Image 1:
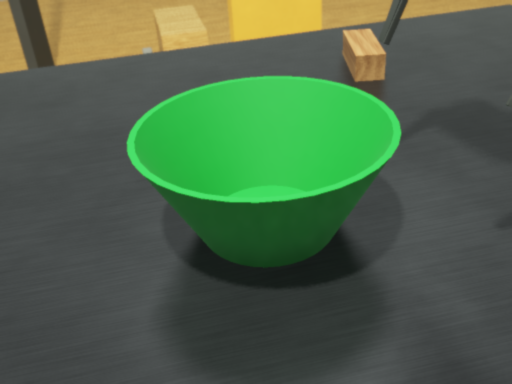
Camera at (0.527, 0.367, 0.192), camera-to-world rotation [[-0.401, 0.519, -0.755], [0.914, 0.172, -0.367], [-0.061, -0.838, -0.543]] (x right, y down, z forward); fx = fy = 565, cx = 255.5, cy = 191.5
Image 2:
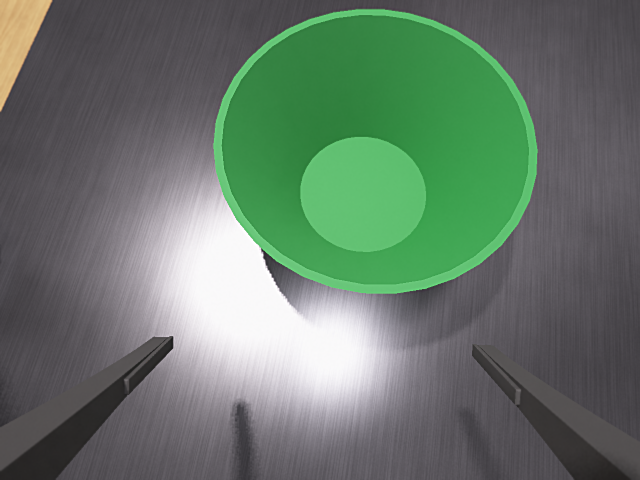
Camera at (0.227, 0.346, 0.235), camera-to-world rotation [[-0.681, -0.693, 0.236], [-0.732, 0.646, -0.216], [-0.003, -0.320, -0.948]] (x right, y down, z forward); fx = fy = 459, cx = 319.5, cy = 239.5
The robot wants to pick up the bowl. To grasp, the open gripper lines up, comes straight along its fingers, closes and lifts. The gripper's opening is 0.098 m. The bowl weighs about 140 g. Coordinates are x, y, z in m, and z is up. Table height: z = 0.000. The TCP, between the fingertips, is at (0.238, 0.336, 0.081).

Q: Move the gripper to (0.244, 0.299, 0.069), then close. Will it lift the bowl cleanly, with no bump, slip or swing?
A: No.

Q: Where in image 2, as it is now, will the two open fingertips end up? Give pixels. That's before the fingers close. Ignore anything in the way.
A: (251, 266) and (514, 272)
